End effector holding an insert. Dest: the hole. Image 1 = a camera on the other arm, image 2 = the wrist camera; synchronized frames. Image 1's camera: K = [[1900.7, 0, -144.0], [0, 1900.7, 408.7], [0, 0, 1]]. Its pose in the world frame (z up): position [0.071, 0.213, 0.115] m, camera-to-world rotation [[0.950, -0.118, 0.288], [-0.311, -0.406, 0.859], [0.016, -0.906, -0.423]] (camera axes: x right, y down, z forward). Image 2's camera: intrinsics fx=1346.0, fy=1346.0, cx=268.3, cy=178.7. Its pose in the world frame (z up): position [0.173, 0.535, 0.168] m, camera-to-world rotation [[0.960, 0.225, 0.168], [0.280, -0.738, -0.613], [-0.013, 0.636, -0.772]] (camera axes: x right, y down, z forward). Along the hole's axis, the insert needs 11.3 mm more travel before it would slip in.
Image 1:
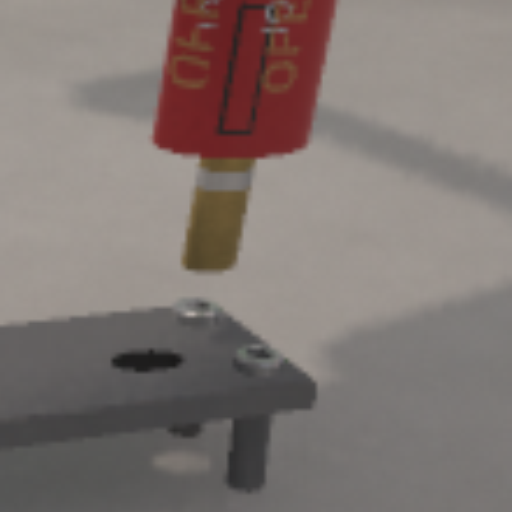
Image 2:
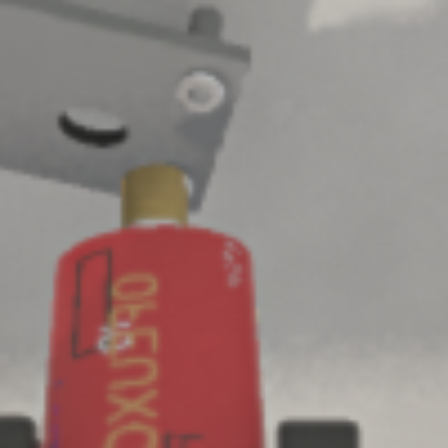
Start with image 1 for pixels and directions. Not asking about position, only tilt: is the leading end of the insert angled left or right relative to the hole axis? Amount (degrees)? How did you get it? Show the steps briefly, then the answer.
Leading end at (208, 264)
30 mm back along its center line: (250, 36)
If it were straight, that would be at (231, 36)
The difference has a component of 19.1 px right
At about 8.24 px/mm, that's 19.1 / 8.24 = 2.3 mm
Its rear end leans asin(2.3 / 30) = 4° that way, so its leading end points left
Final answer: Left, 4°
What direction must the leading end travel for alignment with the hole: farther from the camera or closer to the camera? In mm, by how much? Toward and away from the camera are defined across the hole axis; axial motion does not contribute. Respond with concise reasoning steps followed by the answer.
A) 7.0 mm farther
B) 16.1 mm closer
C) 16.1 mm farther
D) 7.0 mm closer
Image 1: leading end at (208, 264), hole at (147, 360)
Image 2: leading end at (154, 178), hole at (93, 127)
Let g be the gap along the axis, d the offset away from image 1's camera, and s the offset to the right in image 1
s ≈ 6.6 mm
In image 1 it looks 13.1 mm out along the axis: 0.92 g + 0.39 d - 0.01 s = 13.1
In image 2 it looks 5.1 mm out along the axis: 0.62 g - 0.67 d + 0.42 s = 5.1
Solving: g = 11.3 mm, d = 7.0 mm
Final answer: D
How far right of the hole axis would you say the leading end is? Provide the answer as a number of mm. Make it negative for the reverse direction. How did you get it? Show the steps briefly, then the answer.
Leading end at (208, 264), hole at (147, 360)
Gap along the axis ≈ 11.3 mm
Pushed straight in, it lands at (200, 344)
Its miss has a component of 51.2 px right
Scale that way ≈ 7.72 px/mm
Offset = 51.2 / 7.72 = 6.6 mm
Final answer: 6.6
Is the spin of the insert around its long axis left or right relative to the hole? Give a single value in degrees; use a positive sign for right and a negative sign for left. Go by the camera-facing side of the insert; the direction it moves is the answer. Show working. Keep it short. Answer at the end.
Across its leading end, its midline runs from (194, 258) to (222, 271)
Matched to the hole, that would run from (199, 258) to (217, 271)
So it's rolled about 19° right
Final answer: 19
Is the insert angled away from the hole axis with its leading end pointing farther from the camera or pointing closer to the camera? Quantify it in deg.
Closer, 2°
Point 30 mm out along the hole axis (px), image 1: (167, 137)
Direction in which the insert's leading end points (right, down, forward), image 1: [-0.10, 0.91, 0.41]
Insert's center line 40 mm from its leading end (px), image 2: (153, 413)
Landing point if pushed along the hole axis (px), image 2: (160, 127)
